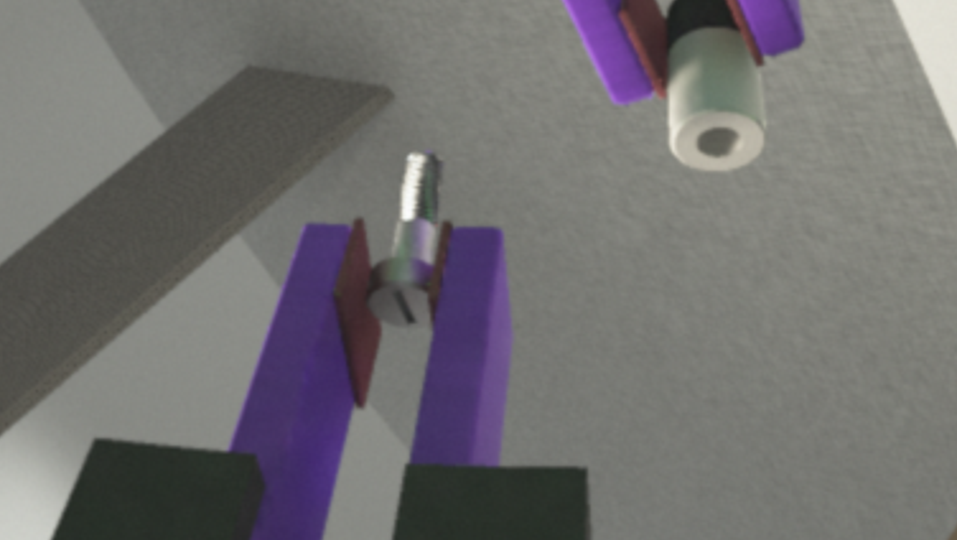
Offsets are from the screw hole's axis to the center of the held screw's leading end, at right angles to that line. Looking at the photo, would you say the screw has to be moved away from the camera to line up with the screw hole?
No
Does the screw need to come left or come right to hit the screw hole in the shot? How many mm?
Right, 38 mm
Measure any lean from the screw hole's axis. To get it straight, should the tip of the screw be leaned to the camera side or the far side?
Lean it 4° to the camera side.
